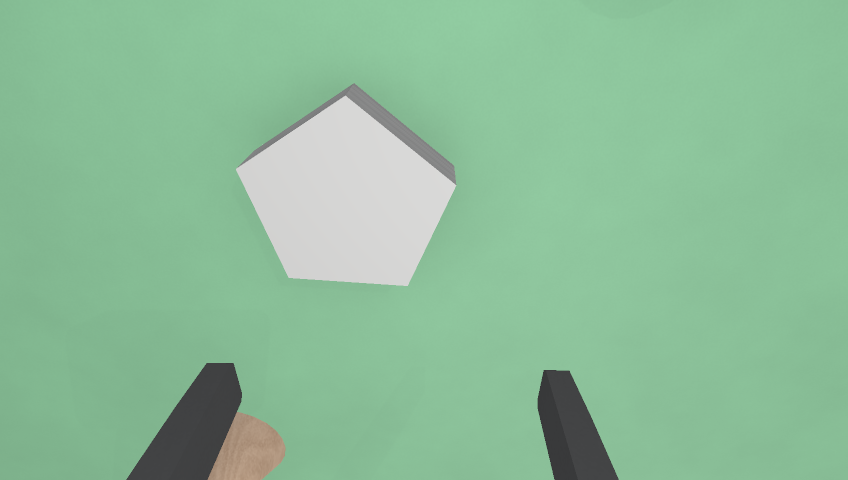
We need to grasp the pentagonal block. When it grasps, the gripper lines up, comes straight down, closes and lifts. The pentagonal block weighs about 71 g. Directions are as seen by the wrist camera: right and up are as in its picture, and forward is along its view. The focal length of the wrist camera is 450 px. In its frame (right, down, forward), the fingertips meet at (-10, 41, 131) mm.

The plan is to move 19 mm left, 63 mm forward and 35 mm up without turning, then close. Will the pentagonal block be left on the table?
No.

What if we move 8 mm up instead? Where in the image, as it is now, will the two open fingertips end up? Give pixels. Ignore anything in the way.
(238, 350) and (540, 356)

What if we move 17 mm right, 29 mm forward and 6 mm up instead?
(320, 337) and (568, 342)

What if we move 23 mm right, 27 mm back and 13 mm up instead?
(290, 359) and (671, 367)
